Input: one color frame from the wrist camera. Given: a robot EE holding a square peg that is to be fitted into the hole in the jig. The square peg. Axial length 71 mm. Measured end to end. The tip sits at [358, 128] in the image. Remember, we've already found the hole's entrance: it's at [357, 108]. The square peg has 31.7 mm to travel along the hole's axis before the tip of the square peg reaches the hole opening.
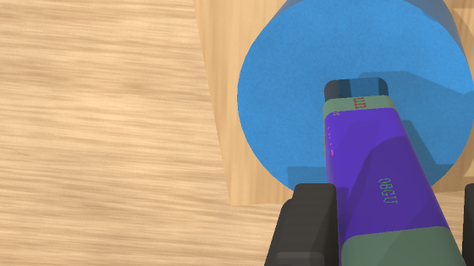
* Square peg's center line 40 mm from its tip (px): [384, 226]
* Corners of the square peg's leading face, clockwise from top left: [323, 100], [391, 95], [391, 156], [326, 162]
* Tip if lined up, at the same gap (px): [347, 162]
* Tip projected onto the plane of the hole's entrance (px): [366, 79]

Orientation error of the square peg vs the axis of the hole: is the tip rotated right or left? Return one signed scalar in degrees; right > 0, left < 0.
-10.3

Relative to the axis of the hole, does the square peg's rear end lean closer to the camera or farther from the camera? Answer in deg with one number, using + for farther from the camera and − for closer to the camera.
-3.7

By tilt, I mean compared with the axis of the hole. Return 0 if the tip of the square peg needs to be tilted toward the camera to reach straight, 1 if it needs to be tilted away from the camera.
0

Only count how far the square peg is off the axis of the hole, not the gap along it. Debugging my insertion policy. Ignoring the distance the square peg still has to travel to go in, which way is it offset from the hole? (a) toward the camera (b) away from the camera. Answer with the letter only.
a

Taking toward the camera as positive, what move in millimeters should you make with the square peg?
-9.6 mm

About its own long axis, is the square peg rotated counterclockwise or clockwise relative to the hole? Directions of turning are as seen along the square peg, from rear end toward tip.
Clockwise

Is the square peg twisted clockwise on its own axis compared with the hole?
Yes

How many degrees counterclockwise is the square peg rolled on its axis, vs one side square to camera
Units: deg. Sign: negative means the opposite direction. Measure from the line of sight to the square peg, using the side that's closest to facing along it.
-12.2

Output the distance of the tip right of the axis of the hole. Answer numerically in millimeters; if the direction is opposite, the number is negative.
1.2

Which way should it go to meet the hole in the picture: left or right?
Left
